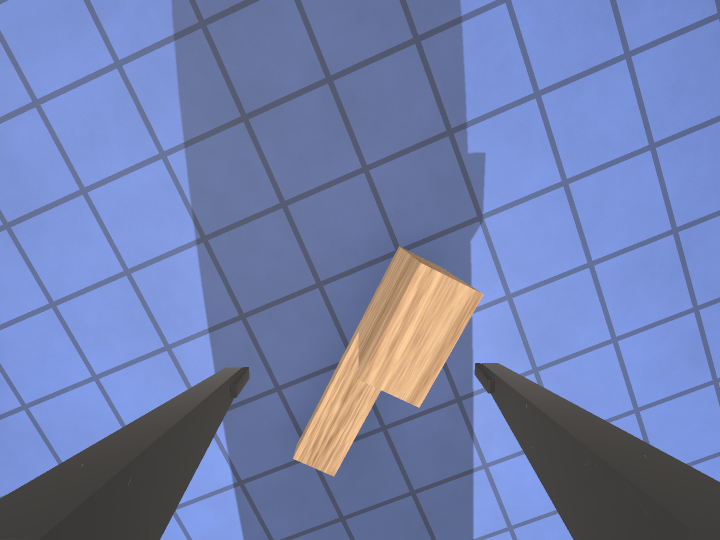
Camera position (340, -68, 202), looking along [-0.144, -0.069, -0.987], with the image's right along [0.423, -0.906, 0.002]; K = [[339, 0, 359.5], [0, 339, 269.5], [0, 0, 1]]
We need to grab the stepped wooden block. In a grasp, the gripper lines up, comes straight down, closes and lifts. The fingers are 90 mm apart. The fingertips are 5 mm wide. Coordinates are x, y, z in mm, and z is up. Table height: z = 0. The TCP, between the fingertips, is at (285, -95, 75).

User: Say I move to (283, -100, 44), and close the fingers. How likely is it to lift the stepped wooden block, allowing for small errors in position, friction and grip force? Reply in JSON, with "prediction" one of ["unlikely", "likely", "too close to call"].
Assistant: {"prediction": "too close to call"}

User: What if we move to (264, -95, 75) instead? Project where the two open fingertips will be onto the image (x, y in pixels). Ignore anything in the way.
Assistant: (231, 414) and (451, 410)

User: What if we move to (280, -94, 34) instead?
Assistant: (270, 342) and (443, 340)

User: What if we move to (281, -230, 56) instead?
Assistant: (519, 472) and (705, 469)

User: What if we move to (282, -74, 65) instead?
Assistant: (208, 348) and (420, 345)
